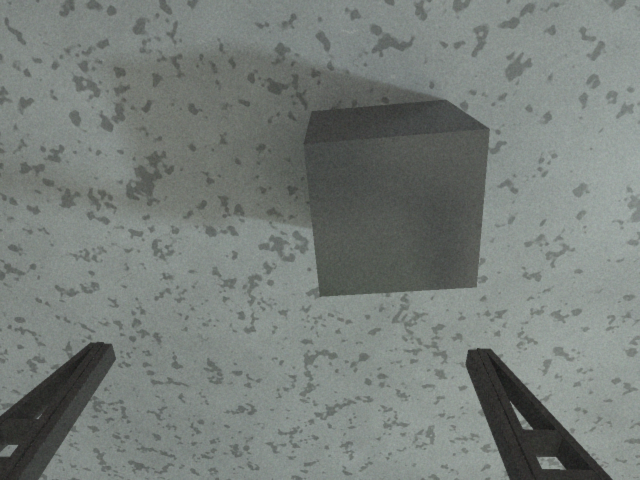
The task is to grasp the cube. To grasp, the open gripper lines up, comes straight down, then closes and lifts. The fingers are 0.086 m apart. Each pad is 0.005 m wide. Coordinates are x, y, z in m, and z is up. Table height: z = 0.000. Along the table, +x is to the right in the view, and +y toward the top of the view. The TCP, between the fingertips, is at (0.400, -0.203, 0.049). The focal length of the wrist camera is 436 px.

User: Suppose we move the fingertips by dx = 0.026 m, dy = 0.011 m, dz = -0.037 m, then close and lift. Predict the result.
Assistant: It slips out as the fingers close.

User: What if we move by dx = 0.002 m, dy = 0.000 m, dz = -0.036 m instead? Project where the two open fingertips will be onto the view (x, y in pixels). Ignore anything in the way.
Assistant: (170, 275) and (440, 278)
